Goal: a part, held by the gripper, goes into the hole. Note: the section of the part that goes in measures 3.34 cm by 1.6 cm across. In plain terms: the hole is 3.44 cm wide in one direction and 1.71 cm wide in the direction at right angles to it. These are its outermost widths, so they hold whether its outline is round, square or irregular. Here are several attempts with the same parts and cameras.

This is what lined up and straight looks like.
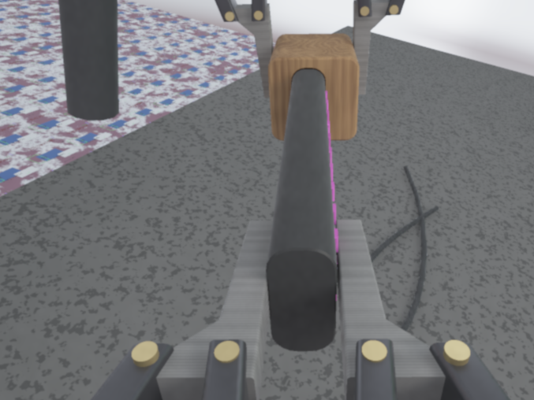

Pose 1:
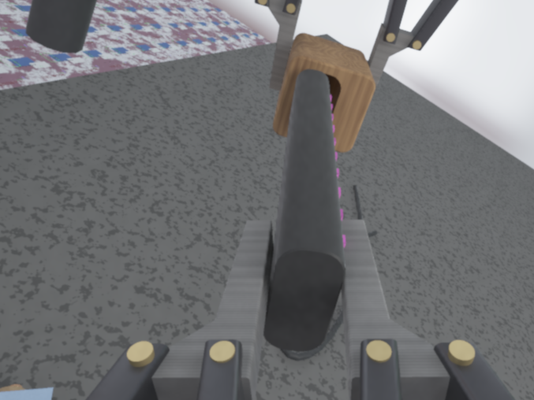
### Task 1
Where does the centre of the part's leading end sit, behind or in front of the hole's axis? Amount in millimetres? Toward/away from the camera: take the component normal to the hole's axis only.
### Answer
in front, 3.1 mm
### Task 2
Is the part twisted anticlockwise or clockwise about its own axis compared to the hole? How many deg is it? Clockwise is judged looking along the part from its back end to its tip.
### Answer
anticlockwise, 6°
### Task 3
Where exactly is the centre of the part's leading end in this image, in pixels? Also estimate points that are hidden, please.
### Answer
(308, 102)
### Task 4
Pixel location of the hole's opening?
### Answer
(317, 106)
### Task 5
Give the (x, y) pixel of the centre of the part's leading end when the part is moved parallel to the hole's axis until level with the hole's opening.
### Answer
(308, 100)

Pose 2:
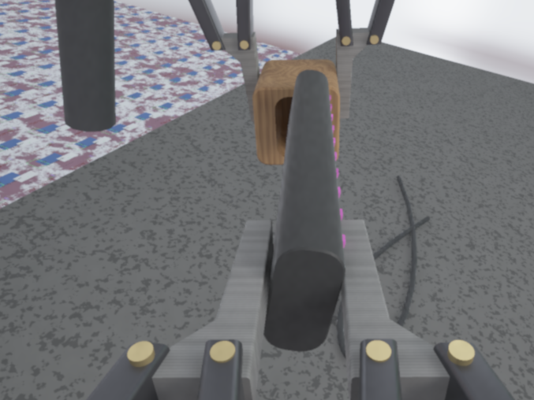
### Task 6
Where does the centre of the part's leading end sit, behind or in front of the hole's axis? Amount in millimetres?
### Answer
in front, 15.6 mm
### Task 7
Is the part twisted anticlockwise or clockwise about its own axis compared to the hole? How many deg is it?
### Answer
clockwise, 11°
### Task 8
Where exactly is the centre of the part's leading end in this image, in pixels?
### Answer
(308, 102)
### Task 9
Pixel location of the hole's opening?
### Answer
(292, 128)
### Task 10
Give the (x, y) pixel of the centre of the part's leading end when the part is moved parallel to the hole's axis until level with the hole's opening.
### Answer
(308, 101)

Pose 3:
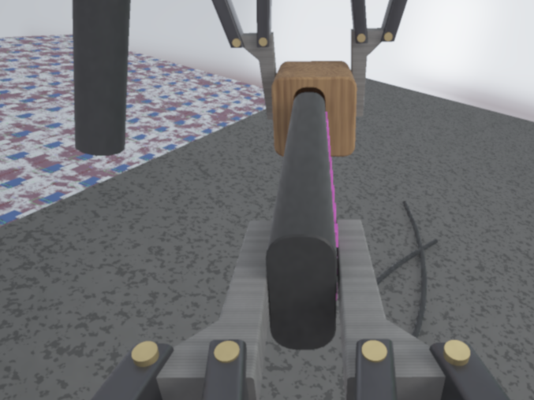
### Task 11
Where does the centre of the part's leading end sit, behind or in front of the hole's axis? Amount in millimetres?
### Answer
0.0 mm
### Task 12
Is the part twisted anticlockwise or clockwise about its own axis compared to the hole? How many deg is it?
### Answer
0°
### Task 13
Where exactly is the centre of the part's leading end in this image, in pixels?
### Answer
(309, 124)
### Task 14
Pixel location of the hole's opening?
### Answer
(309, 119)
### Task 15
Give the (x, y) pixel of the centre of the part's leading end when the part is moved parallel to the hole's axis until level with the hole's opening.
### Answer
(309, 119)

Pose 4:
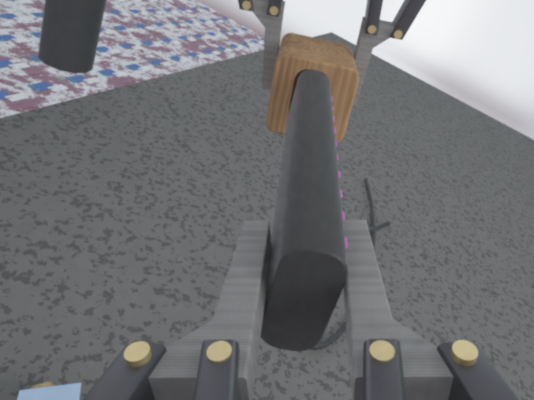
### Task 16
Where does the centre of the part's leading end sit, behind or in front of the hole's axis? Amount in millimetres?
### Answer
in front, 4.8 mm
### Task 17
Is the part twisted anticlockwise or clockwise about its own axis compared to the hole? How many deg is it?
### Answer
clockwise, 4°
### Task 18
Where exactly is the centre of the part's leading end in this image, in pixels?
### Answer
(308, 102)
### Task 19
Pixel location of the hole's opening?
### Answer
(306, 101)
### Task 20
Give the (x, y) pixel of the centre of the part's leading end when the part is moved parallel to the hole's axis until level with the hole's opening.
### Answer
(308, 92)
